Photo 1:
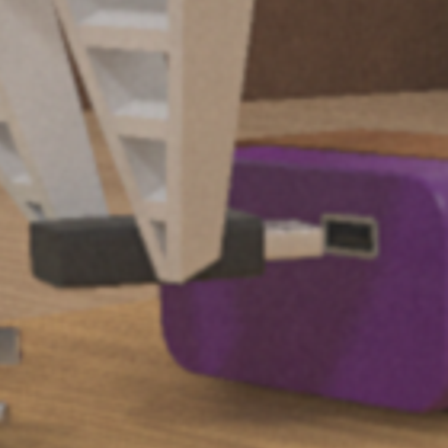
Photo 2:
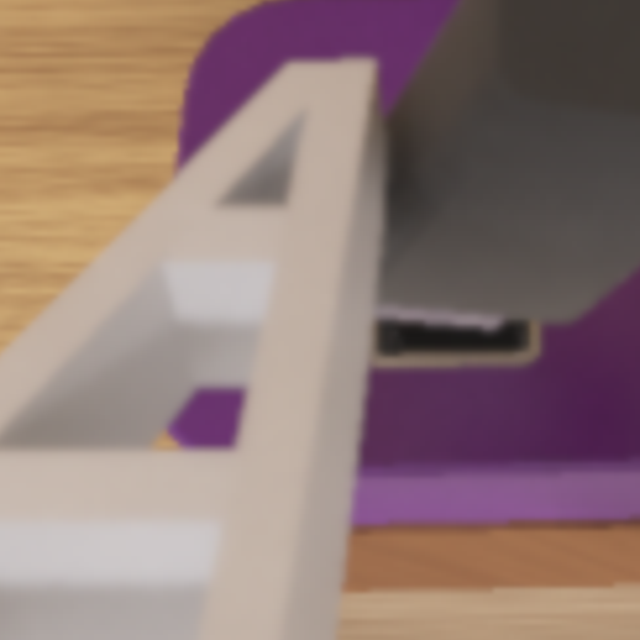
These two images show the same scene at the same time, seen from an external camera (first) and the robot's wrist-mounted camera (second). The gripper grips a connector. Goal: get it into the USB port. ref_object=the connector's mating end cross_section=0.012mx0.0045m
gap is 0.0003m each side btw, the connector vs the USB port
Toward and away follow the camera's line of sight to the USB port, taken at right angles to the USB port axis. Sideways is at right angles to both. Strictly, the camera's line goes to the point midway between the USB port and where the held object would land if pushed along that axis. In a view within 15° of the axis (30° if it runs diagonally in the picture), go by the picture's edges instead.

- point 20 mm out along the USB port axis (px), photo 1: [269, 245]
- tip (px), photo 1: [309, 238]
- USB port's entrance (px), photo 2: [452, 322]
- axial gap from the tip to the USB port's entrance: 11 mm
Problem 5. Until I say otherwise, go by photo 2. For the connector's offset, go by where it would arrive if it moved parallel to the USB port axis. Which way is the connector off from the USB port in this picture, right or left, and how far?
Left, 2 mm
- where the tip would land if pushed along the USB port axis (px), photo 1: [354, 232]
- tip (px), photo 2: [421, 291]
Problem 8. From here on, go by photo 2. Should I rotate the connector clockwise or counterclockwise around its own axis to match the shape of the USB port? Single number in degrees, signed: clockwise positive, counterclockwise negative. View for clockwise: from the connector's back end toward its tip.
-1
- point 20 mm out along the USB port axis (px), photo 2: [429, 247]
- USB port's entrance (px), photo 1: [349, 235]
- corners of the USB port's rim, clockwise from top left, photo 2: [377, 293], [529, 289], [529, 352], [374, 356]
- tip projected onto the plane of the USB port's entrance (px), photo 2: [435, 331]
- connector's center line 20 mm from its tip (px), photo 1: [205, 244]
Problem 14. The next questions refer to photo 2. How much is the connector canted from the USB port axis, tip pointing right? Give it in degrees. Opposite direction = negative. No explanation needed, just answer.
-19
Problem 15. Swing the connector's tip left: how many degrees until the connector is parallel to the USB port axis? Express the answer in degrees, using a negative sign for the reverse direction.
-19
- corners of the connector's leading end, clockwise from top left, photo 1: [295, 221], [323, 229], [323, 255], [295, 246]
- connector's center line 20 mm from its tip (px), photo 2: [496, 208]
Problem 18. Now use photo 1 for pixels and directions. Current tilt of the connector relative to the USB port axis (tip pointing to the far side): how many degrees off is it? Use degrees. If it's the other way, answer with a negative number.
-20
